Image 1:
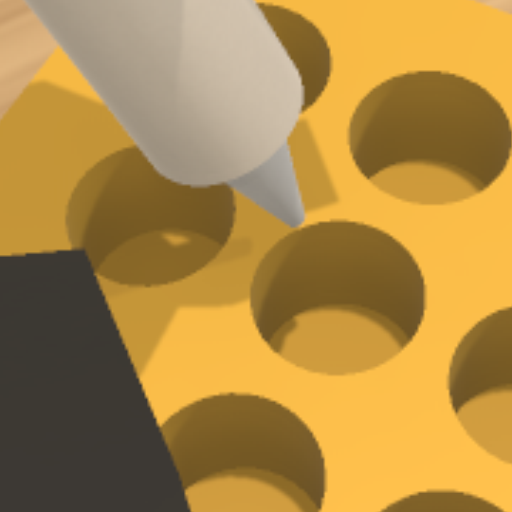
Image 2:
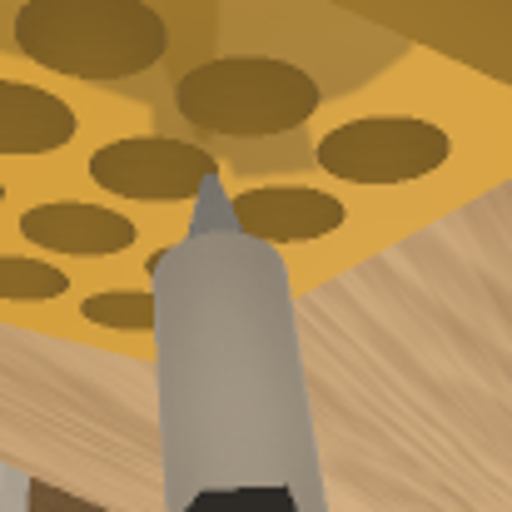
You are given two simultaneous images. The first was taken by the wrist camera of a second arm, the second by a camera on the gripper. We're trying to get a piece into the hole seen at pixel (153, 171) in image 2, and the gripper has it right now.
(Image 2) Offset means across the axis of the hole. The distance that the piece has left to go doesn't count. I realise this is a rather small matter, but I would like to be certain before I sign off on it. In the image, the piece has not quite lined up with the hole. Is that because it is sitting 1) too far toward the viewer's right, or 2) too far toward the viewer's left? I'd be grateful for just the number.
1
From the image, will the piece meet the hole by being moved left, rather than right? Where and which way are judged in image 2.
Yes
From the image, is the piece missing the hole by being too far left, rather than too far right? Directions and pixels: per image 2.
No
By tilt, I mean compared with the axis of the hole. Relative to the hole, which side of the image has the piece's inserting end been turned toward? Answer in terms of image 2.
Left
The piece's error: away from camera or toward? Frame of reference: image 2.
Toward the camera.
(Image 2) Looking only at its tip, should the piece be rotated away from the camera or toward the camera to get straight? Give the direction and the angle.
Toward the camera, 20°
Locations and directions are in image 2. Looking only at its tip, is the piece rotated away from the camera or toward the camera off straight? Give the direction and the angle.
Away from the camera, 20°
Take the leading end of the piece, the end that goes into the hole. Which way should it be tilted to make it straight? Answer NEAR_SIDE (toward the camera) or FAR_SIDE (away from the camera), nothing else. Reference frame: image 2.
NEAR_SIDE
